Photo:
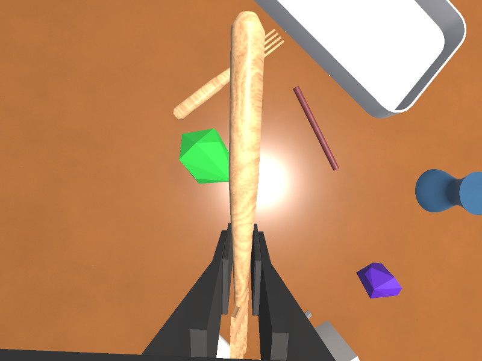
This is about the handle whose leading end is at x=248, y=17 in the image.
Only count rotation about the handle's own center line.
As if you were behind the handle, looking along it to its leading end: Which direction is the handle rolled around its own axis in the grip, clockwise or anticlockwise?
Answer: anticlockwise

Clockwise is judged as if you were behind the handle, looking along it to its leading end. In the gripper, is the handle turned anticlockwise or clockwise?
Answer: anticlockwise

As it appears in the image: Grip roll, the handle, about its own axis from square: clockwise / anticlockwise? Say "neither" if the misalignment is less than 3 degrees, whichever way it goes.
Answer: anticlockwise
